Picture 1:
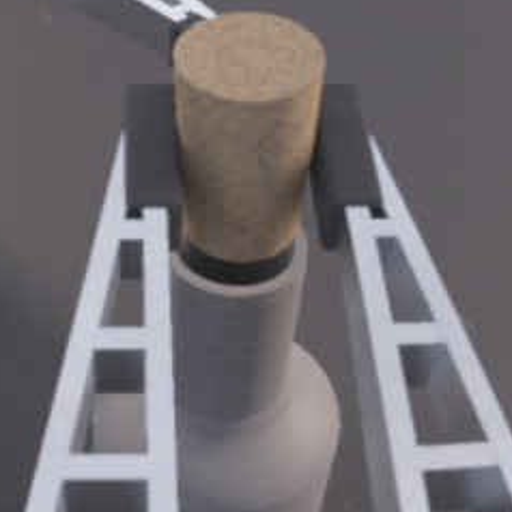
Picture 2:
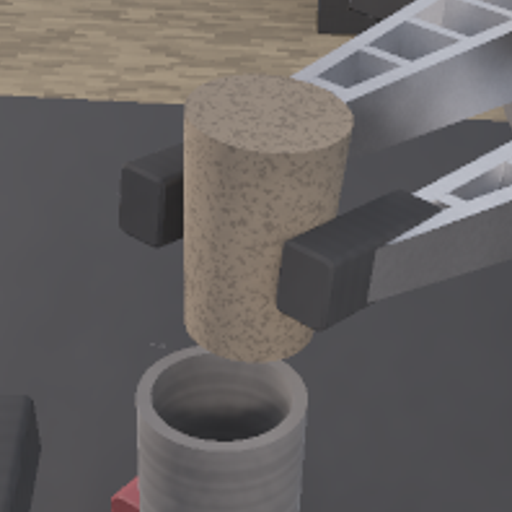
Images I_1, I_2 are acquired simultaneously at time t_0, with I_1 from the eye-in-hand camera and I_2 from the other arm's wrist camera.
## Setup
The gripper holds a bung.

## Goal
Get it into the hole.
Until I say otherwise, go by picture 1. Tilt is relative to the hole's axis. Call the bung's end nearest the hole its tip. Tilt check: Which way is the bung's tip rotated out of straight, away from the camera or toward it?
The tip is rotated 2° away from the camera.

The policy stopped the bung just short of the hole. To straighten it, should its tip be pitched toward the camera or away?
Its tip should be pitched toward the camera.

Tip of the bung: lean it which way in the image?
Left

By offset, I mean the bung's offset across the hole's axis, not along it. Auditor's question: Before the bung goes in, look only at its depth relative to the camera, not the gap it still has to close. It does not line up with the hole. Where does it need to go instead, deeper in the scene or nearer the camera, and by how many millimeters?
Deeper in the scene, 5.0 mm

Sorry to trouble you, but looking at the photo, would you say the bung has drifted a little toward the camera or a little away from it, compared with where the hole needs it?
toward

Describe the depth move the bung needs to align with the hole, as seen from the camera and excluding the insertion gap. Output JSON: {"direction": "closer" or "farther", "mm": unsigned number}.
{"direction": "farther", "mm": 5.0}
